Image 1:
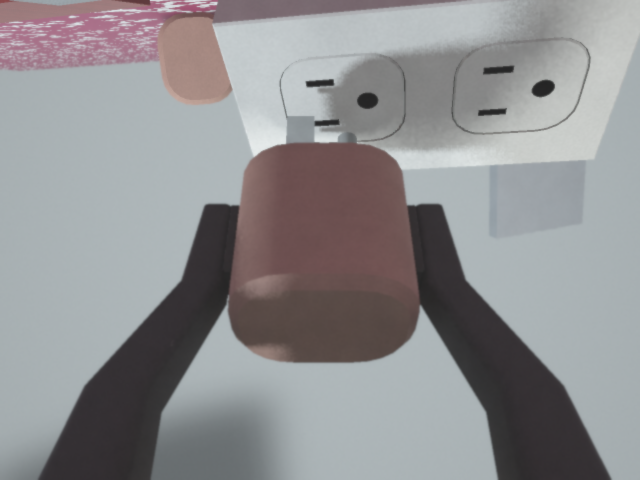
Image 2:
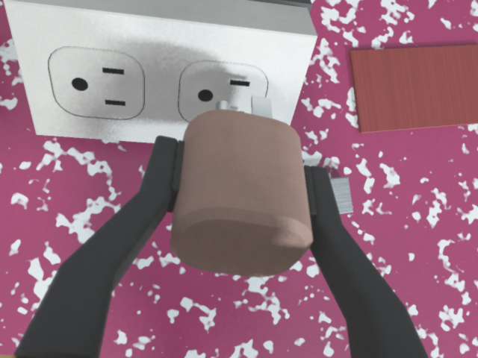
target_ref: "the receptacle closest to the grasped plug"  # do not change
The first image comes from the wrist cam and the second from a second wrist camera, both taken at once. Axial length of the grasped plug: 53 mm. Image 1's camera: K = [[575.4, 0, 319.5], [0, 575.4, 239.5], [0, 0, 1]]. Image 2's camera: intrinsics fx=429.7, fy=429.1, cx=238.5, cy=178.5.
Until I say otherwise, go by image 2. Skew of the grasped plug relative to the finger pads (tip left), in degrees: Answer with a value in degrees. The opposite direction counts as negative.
0
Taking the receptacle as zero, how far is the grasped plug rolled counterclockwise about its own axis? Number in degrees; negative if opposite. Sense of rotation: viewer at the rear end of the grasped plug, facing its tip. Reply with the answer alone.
-7
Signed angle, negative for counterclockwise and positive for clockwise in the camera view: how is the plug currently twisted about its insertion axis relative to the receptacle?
7°
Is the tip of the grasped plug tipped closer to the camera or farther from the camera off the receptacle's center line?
Closer
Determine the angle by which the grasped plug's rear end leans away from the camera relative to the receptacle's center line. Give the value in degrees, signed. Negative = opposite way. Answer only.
3
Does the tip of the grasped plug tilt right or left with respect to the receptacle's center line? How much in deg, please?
4° right
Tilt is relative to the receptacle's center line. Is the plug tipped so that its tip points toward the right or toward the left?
Its tip points toward the right.
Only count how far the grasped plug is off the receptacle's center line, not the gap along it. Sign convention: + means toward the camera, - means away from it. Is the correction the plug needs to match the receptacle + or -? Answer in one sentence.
The correction is -.
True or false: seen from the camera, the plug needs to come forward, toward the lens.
False
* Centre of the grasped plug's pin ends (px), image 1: (322, 138)
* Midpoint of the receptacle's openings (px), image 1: (343, 102)
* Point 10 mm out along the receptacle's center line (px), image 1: (343, 130)
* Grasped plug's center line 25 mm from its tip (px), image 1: (323, 215)
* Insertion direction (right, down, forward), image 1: [0.04, -0.81, 0.58]
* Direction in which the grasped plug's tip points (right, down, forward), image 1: [0.00, -0.77, 0.64]
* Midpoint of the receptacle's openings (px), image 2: (222, 97)
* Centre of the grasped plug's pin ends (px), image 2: (240, 109)
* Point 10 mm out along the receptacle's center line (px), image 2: (223, 115)
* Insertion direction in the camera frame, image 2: [-0.06, -0.73, 0.68]
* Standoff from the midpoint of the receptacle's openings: 9.3 mm
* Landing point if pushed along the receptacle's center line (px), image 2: (238, 92)
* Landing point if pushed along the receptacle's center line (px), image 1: (324, 112)
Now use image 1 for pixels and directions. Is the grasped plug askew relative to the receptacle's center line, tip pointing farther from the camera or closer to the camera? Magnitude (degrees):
4° farther
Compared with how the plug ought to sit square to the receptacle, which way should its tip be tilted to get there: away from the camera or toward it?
Toward it
